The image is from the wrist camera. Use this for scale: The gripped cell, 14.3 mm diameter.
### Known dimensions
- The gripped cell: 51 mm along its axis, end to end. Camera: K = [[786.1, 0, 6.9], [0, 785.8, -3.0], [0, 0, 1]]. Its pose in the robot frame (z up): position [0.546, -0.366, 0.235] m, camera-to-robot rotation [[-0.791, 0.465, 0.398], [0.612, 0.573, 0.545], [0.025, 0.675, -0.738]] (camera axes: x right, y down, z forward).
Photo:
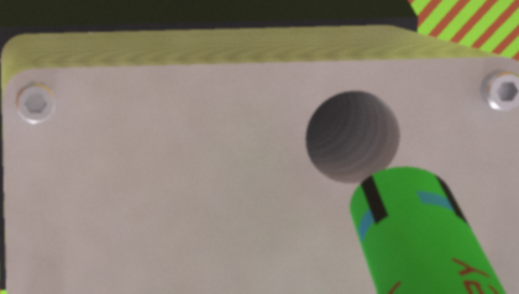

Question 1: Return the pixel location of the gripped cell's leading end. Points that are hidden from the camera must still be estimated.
(400, 204)

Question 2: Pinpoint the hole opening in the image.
(352, 137)

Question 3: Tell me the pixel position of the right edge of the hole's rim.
(399, 137)

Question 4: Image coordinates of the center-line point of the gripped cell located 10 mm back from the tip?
(420, 250)

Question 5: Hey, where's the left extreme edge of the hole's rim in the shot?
(305, 137)

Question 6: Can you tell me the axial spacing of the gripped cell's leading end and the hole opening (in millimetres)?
16.3

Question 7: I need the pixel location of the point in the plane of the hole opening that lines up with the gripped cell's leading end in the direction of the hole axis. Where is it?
(351, 169)

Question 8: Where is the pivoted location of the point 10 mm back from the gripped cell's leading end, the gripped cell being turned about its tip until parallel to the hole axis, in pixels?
(437, 231)

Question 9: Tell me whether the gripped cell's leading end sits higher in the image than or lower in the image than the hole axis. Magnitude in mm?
5.6 mm lower

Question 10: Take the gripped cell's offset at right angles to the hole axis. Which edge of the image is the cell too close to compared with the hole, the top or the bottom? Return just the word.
bottom

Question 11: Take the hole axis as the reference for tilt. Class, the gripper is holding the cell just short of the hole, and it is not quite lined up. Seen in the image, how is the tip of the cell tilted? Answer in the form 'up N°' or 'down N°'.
up 17.8°

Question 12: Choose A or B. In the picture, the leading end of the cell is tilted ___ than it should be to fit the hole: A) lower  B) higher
B

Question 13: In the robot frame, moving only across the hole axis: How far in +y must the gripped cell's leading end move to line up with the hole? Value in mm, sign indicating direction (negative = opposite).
-3.5

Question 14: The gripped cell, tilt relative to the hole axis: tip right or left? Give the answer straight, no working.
right

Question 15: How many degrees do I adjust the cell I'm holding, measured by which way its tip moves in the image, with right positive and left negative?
-10.9°

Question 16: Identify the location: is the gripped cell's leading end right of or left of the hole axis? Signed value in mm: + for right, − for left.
-0.1

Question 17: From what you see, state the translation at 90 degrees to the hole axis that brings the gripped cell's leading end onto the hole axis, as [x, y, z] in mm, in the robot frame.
[-2.9, -3.5, -3.4]

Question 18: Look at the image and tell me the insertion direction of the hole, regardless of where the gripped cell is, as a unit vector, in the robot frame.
[0.36, 0.48, -0.80]

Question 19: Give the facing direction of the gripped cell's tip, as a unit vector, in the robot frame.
[0.04, 0.37, -0.93]

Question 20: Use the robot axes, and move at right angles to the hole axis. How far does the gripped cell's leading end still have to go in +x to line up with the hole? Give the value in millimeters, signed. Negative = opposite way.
-2.9
